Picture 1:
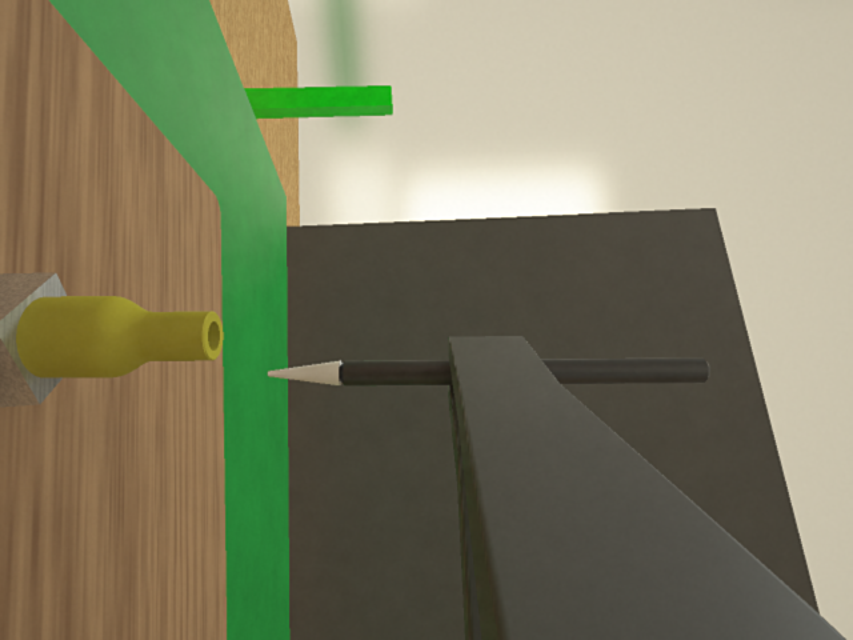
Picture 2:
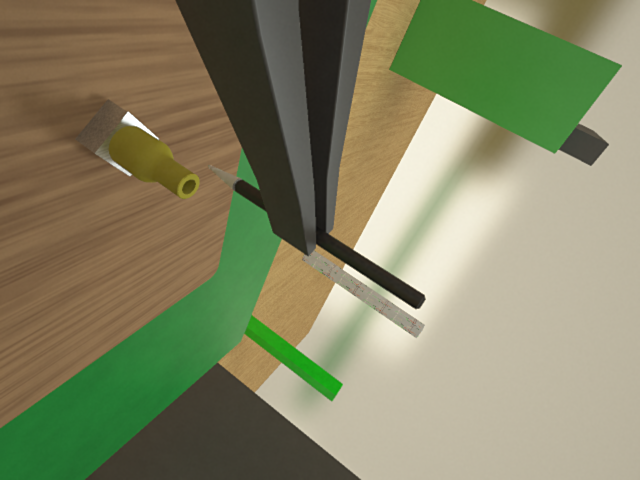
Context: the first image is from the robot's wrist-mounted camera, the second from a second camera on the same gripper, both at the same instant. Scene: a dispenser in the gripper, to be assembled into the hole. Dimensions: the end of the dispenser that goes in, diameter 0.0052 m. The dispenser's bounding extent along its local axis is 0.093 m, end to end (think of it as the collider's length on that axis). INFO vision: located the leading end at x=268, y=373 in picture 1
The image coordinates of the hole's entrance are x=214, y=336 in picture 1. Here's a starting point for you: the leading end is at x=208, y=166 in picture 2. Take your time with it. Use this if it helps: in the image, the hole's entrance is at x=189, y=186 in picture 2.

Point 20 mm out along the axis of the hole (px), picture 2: x=219, y=207
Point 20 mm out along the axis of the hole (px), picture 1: x=289, y=335
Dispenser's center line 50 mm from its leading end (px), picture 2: x=311, y=232
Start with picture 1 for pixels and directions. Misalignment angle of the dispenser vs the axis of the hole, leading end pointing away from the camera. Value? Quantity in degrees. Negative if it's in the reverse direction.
0
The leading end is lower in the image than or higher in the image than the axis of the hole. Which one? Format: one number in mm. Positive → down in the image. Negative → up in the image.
9.0
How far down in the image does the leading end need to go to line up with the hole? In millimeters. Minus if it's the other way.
-9.0
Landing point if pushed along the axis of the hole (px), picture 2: x=169, y=140
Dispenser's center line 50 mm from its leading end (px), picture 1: x=504, y=371
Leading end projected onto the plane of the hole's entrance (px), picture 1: x=161, y=374
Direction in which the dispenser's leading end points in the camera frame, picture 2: [-0.80, -0.51, 0.32]
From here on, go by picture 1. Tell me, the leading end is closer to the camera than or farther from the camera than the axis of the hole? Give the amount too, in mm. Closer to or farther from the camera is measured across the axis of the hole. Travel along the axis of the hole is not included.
Closer, 27.1 mm
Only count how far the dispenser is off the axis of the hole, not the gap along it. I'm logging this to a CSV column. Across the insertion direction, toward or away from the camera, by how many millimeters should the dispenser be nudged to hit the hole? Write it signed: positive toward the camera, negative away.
-27.1
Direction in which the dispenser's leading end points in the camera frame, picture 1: [-1.00, 0.01, -0.01]
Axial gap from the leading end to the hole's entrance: 22.6 mm
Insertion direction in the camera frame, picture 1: [-1.00, 0.01, -0.01]
